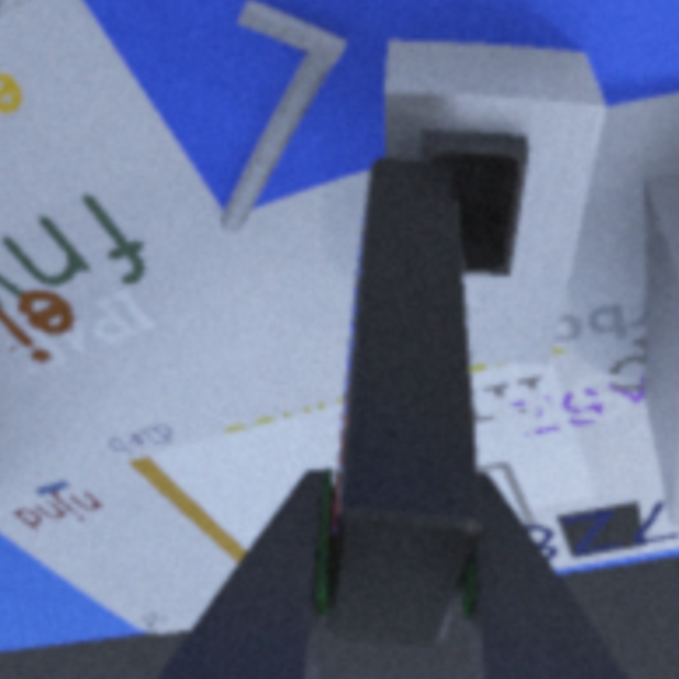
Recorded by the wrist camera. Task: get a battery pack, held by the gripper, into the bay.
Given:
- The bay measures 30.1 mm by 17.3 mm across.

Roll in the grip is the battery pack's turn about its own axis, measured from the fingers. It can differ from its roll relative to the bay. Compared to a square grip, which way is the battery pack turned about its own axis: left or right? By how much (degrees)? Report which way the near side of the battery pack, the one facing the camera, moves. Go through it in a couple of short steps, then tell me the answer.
Across its tip, its midline runs from [368, 217] to [439, 226]
Square in the fingers, that would run from [367, 221] to [439, 222]
So it's rolled about 7° right
Answer: right, 7°

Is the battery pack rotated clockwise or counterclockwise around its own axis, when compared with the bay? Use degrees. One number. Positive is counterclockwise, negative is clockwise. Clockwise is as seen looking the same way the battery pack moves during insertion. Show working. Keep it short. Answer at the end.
Across its tip, its midline runs from [368, 217] to [439, 226]
Matched to the bay, that would run from [367, 221] to [439, 222]
So it's rolled about 7° clockwise
Answer: -7

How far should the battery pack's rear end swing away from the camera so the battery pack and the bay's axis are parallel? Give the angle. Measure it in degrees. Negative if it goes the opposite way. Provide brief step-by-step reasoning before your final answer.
If it were straight, the battery pack would be seen about 36° from end-on
It's seen about 30° from end-on
Its rear end leans 36 - 30 = 6° toward the camera, so its tip points away from the camera
Answer: 6
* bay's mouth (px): [470, 214]
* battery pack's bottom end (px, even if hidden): [403, 222]
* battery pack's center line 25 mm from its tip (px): [402, 291]
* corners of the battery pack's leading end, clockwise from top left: [376, 158], [451, 168], [428, 280], [360, 271]
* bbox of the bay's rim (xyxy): [424, 151, 520, 270]
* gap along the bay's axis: 2.7 mm
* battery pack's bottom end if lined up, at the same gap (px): [470, 221]
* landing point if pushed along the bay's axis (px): [403, 214]
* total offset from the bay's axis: 13.6 mm
